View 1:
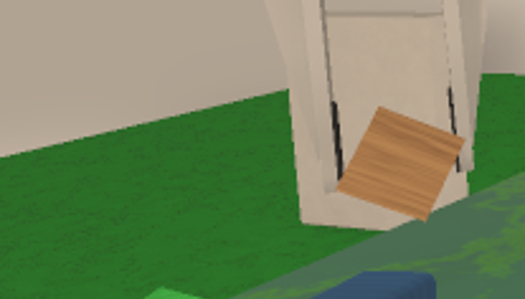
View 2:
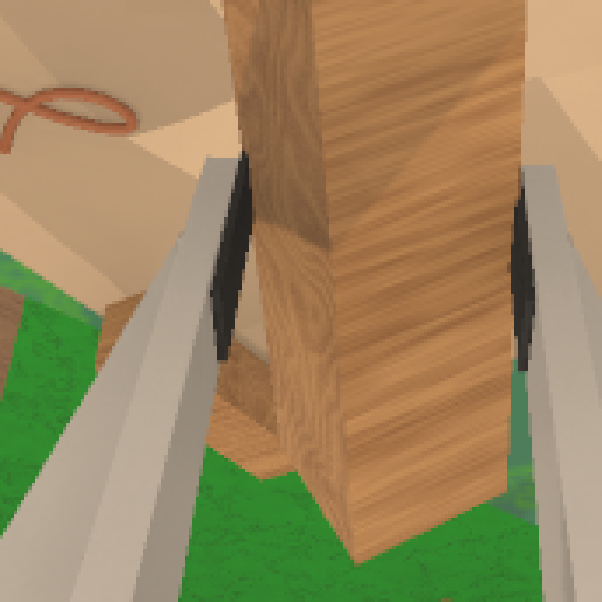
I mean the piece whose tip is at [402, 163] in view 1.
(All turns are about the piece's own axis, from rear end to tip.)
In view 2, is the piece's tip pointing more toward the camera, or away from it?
Away
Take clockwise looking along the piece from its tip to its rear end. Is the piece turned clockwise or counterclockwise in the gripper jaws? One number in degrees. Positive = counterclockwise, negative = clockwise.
-31
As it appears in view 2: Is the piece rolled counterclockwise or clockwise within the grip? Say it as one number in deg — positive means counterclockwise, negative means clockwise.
31
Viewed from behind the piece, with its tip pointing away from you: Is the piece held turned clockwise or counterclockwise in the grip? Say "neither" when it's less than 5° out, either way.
Counterclockwise
